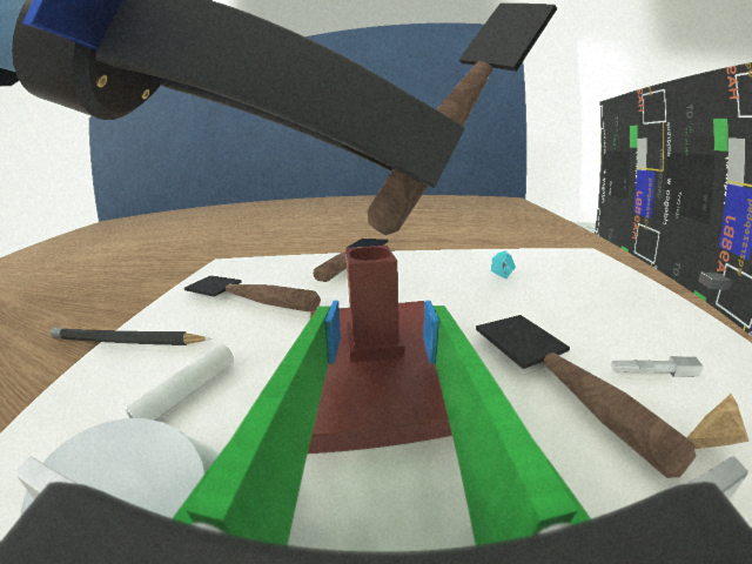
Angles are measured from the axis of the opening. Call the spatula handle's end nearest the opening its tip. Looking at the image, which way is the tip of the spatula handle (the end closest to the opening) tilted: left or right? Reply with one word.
left

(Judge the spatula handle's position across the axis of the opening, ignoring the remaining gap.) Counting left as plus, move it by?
3.4 mm
